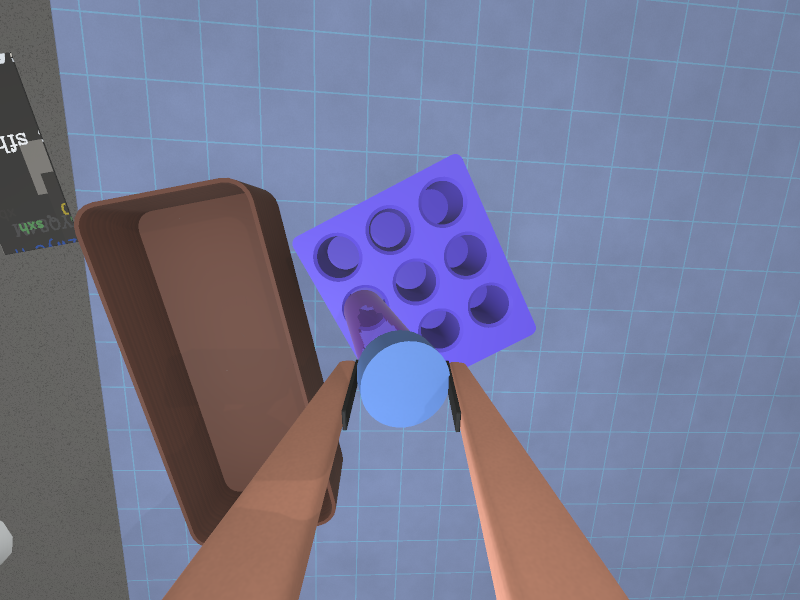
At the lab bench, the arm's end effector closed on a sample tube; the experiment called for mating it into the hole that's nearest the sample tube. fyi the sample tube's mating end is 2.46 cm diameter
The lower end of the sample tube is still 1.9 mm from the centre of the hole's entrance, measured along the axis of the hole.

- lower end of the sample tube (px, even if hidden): (363, 309)
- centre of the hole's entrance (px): (365, 308)
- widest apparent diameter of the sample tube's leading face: 36 px
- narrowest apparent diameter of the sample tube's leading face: 35 px
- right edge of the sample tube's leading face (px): (381, 308)
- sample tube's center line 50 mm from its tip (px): (377, 333)
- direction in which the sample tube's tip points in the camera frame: [-0.22, -0.20, 0.95]
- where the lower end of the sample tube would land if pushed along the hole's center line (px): (364, 308)

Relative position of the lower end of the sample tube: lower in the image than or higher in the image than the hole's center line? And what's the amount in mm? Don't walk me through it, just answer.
0 mm

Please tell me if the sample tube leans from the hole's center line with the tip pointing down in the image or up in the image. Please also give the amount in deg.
0 degrees

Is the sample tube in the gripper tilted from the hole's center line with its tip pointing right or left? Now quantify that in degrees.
left, 9 degrees

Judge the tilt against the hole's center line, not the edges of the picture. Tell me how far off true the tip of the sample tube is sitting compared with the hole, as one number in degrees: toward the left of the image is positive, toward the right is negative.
9°
